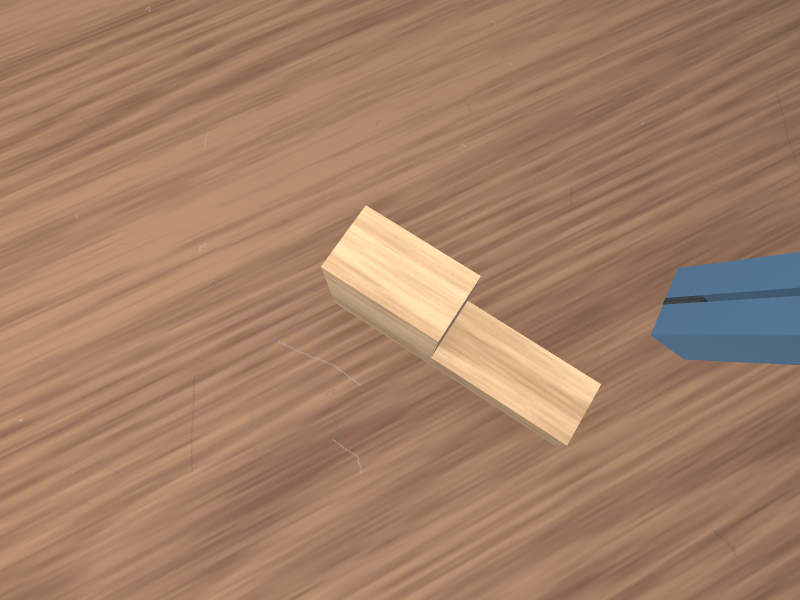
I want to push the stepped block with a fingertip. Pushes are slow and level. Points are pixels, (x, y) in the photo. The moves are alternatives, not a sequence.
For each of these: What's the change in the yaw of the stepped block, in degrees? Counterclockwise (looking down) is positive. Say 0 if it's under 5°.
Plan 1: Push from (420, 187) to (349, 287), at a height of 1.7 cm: 32
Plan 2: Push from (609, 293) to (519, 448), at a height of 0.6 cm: -37
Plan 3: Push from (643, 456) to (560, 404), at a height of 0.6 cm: 0
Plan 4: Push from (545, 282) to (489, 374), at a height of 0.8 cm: -33
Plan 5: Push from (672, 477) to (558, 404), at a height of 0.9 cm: 0
